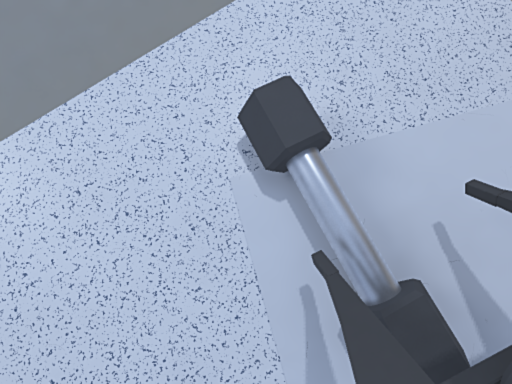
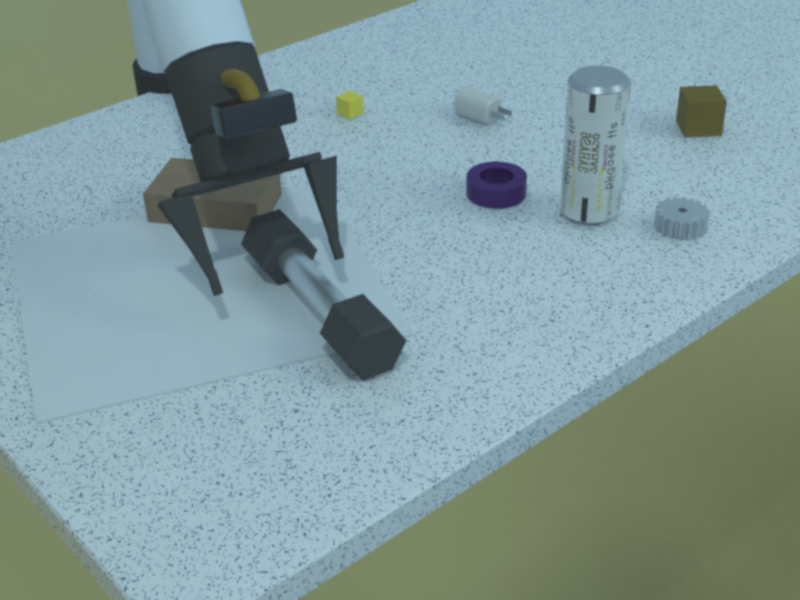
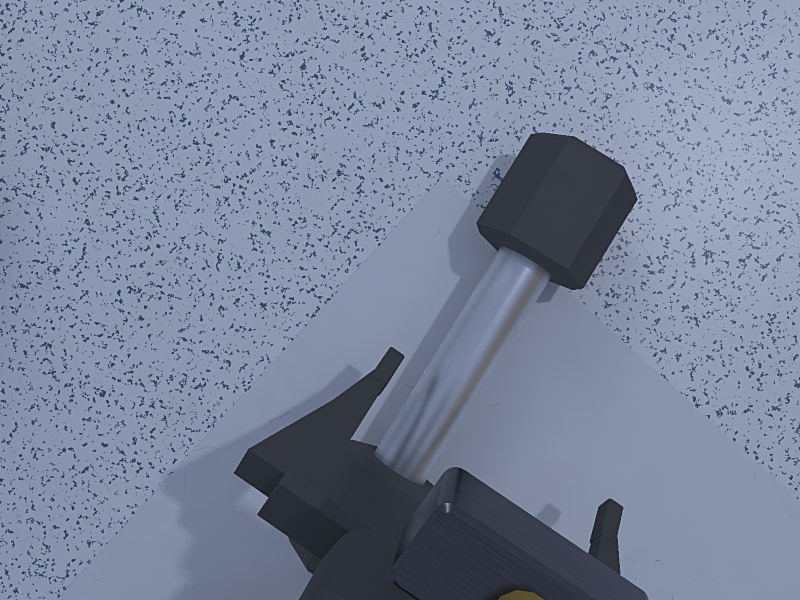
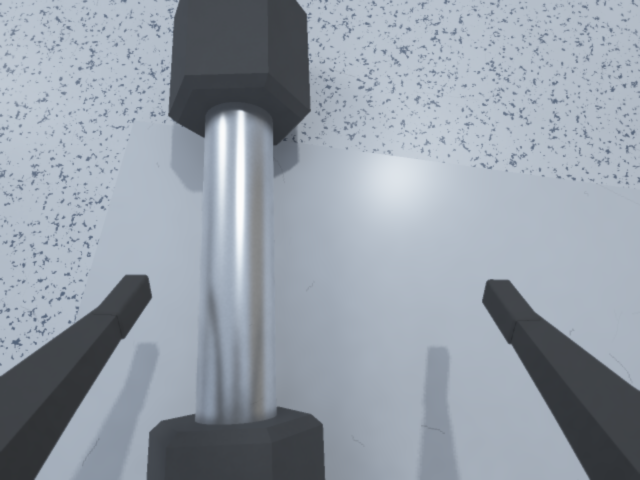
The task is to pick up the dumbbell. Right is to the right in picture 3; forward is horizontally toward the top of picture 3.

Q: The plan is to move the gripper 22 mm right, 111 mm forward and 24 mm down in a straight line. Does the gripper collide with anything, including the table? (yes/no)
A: no
